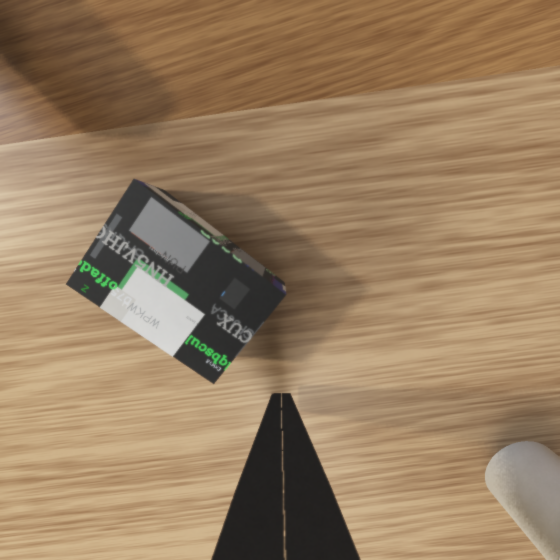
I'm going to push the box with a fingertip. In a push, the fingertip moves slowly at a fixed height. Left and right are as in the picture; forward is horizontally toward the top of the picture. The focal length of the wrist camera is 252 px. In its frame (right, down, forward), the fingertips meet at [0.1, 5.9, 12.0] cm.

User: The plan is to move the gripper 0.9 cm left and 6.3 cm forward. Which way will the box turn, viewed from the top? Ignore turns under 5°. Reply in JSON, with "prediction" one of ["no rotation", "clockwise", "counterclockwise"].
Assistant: {"prediction": "counterclockwise"}

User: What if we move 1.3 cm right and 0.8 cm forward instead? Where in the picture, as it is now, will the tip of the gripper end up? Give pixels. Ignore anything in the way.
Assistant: [308, 389]
